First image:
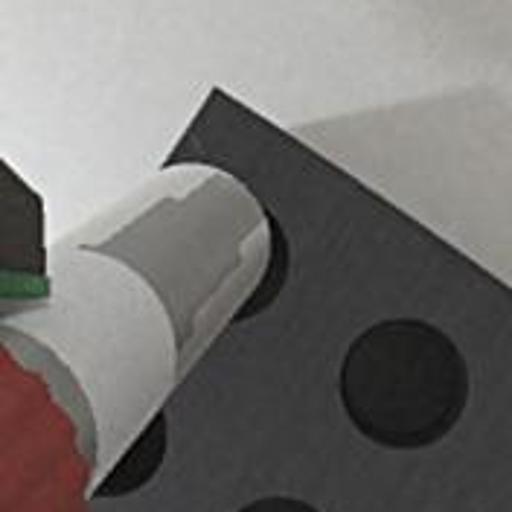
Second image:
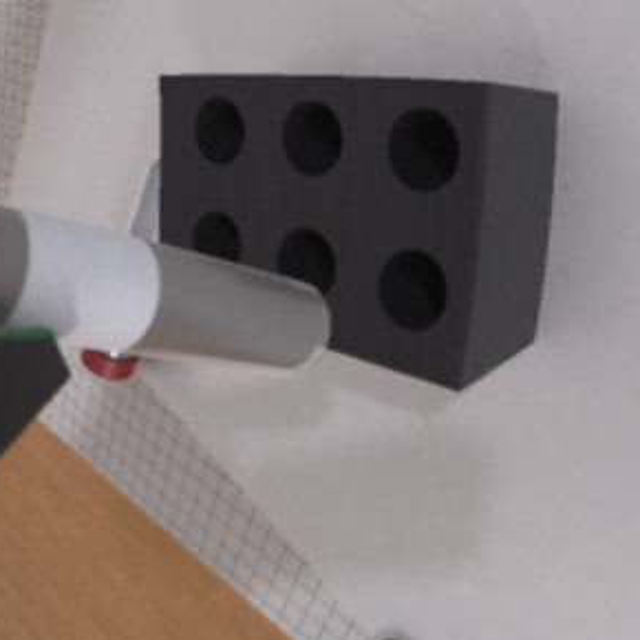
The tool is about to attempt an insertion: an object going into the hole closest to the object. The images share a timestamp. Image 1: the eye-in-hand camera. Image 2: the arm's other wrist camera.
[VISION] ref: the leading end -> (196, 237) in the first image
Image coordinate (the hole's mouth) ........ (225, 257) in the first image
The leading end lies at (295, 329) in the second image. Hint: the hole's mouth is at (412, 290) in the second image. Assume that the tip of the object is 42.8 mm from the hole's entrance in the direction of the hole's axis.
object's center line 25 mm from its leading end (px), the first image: (134, 294)
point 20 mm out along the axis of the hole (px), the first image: (207, 249)
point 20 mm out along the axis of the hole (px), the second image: (366, 305)
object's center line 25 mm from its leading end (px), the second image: (202, 310)
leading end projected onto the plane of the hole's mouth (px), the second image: (406, 292)
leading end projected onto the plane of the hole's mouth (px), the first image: (235, 259)
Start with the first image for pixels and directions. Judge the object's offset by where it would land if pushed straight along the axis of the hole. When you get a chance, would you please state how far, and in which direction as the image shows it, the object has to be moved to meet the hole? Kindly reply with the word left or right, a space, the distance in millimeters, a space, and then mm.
left 1.5 mm
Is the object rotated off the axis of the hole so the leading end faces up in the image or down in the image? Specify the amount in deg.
16° up
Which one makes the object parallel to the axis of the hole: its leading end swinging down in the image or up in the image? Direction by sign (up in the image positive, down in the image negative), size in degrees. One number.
-16
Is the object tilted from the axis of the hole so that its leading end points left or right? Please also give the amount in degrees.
6° right
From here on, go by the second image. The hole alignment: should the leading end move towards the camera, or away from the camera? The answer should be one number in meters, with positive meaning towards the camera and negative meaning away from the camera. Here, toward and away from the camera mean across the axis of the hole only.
0.0015
